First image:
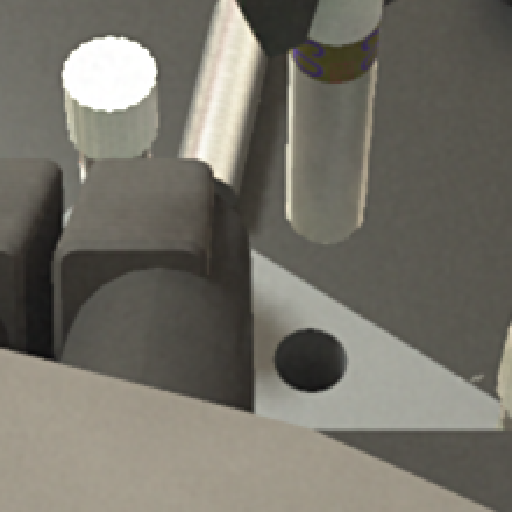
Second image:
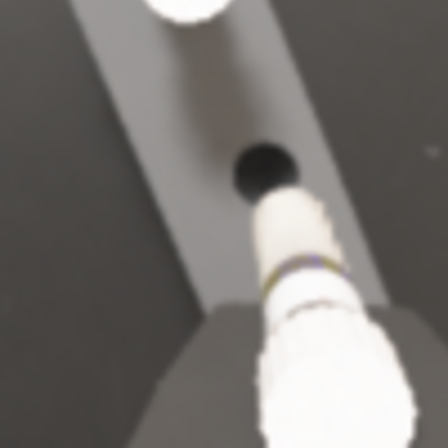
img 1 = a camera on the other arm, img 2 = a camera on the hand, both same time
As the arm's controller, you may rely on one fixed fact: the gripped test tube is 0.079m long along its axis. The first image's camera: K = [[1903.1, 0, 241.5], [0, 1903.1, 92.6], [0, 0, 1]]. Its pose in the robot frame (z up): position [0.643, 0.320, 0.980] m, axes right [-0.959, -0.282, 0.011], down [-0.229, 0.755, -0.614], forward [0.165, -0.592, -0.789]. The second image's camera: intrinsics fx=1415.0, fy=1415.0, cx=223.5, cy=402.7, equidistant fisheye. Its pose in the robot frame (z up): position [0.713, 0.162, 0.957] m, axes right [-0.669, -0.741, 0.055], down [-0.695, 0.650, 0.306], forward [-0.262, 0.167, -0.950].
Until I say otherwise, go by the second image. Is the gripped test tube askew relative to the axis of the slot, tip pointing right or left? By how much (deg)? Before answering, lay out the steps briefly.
Tip at (289, 224)
50 mm back along its center line: (315, 325)
If it were straight, that would be at (336, 310)
The difference has a component of 20.4 px left
At about 9.21 px/mm, that's 20.4 / 9.21 = 2.2 mm
Its tail end leans asin(2.2 / 50) = 3° that way, so its tip points right
Final answer: 3° right
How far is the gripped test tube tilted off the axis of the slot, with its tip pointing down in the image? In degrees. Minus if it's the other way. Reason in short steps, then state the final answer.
Tip at (289, 224)
50 mm back along its center line: (315, 325)
If it were straight, that would be at (336, 310)
The difference has a component of 15.1 px down in the image
At about 8.99 px/mm, that's 15.1 / 8.99 = 1.7 mm
Its tail end leans asin(1.7 / 50) = 2° that way, so its tip points up in the image
Final answer: -2
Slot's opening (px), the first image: (310, 360)
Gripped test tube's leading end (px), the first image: (325, 213)
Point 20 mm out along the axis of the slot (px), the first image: (316, 292)
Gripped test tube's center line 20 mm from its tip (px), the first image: (329, 134)
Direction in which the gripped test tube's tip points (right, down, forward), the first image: [0.01, 0.57, 0.82]
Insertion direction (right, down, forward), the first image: [-0.01, 0.61, 0.79]
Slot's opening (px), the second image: (265, 175)
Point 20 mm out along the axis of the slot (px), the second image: (276, 194)
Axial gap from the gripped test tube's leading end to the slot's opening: 41.8 mm
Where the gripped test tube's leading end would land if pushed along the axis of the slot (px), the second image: (265, 179)
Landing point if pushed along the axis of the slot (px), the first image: (313, 364)
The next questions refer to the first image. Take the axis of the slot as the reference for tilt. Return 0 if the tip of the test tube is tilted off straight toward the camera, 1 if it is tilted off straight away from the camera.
1
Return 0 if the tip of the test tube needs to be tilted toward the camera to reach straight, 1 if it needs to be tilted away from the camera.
0
